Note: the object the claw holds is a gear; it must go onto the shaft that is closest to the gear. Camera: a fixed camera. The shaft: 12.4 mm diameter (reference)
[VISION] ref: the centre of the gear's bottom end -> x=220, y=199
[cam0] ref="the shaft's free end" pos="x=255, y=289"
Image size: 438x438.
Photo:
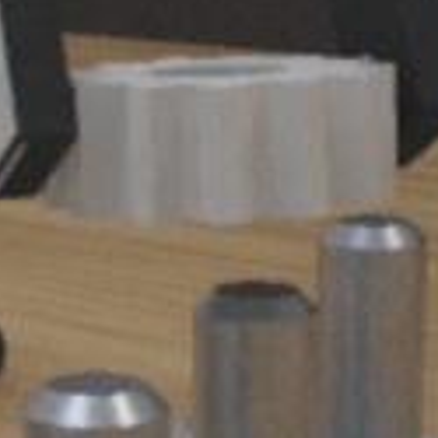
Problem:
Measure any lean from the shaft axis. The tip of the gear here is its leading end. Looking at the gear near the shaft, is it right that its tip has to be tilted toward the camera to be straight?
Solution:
No

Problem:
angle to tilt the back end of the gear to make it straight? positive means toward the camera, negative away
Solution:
+2°

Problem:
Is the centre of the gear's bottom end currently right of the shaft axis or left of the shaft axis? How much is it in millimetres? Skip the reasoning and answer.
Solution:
Left, 3.5 mm

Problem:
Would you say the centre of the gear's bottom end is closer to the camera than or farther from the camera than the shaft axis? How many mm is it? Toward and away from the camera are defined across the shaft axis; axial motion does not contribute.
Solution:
Farther, 2.3 mm

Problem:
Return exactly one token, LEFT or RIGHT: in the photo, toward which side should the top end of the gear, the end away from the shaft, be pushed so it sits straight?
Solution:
RIGHT

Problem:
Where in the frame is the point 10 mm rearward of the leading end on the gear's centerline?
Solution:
x=217, y=96

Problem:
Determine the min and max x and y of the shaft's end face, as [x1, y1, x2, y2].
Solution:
[212, 280, 299, 298]

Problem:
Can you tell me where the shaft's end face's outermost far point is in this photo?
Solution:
x=255, y=280

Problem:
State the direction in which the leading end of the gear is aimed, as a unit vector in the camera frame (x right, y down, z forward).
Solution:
[0.04, 0.98, 0.18]

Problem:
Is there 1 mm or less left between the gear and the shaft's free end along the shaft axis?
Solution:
No

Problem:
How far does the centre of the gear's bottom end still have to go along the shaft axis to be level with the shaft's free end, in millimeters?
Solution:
8.5 mm

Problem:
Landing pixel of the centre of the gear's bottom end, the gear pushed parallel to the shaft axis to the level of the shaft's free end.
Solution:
x=219, y=284

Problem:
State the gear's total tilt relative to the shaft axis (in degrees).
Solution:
3°
